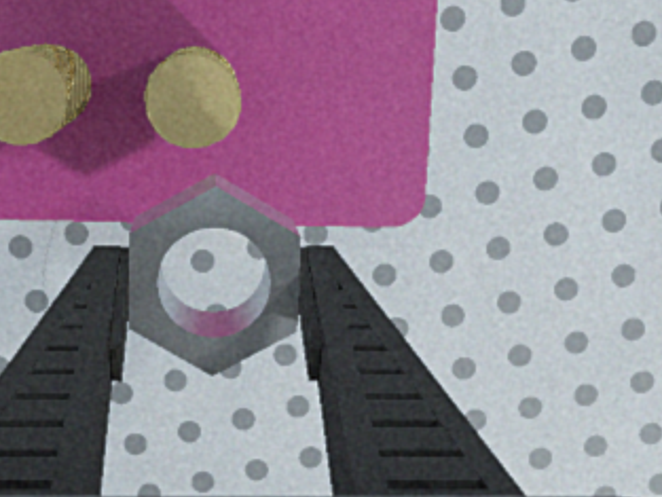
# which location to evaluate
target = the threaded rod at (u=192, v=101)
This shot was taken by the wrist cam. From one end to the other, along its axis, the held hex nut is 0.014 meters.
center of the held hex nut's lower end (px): (213, 261)
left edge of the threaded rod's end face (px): (147, 101)
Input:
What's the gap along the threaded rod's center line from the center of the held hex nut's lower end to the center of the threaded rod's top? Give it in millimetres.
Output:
Can't tell exactly when looking along the axis: roughly 0 to 16 mm. A look from the side would help.
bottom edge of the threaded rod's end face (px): (192, 145)
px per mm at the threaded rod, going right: 6.2
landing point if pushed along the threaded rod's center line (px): (213, 259)
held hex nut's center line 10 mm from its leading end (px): (213, 277)
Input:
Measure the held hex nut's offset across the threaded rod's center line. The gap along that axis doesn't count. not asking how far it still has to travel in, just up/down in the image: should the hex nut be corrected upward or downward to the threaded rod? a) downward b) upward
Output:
b
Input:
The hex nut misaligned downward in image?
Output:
Yes
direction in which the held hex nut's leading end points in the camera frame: [0.00, -0.18, 0.98]
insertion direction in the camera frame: [0.01, -0.19, 0.98]
